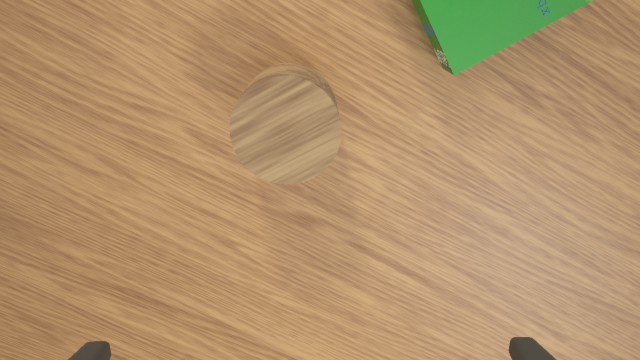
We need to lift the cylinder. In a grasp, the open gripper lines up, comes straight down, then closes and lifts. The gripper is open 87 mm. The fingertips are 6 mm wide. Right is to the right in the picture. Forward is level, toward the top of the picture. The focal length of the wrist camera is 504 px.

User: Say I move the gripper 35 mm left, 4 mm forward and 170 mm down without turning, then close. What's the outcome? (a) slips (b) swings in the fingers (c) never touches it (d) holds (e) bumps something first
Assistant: e
